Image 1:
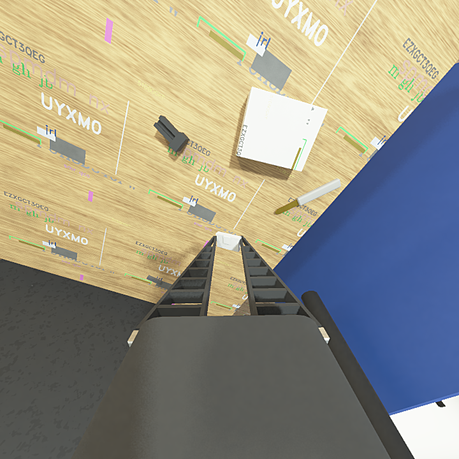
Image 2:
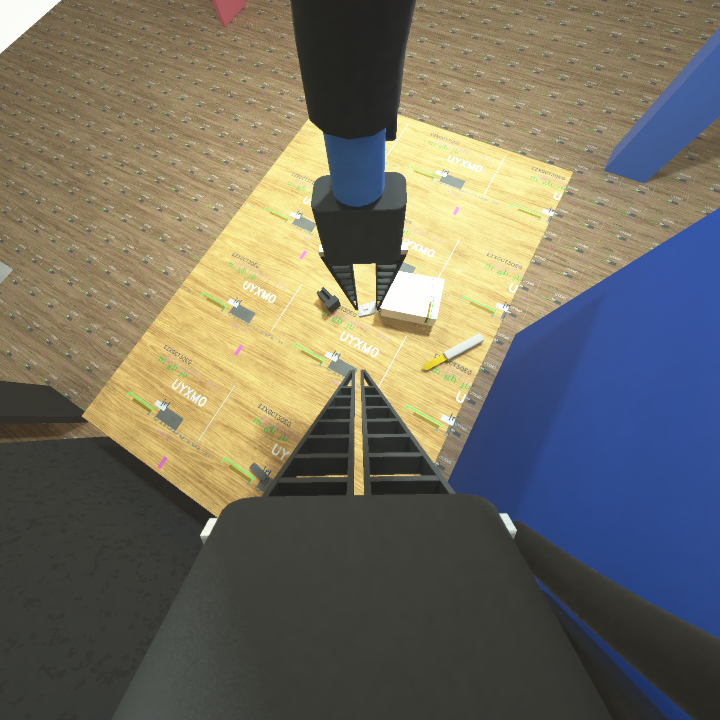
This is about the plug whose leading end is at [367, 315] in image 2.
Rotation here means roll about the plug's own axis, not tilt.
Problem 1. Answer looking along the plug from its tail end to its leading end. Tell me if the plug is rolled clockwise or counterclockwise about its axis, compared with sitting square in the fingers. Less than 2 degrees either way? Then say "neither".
Clockwise
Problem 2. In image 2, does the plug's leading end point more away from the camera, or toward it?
Toward
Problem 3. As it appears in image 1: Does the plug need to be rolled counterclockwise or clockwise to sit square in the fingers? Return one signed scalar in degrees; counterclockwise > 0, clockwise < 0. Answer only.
26
